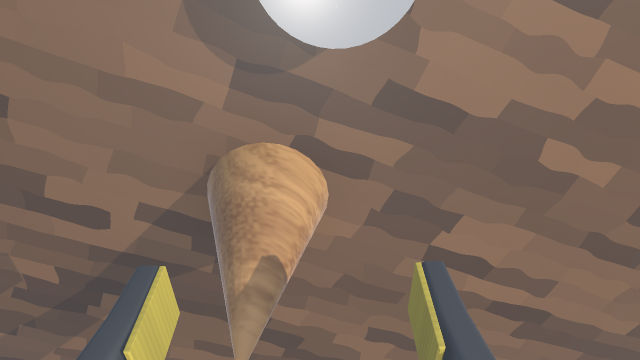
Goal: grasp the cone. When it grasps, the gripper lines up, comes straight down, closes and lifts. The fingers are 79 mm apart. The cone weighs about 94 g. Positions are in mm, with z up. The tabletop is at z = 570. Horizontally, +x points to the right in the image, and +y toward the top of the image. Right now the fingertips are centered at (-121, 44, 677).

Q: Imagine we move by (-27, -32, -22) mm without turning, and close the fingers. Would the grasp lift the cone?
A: Yes

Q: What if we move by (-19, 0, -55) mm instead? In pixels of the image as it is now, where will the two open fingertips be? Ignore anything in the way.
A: (166, 193) and (344, 190)

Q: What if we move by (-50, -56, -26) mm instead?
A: (104, 329) and (276, 327)
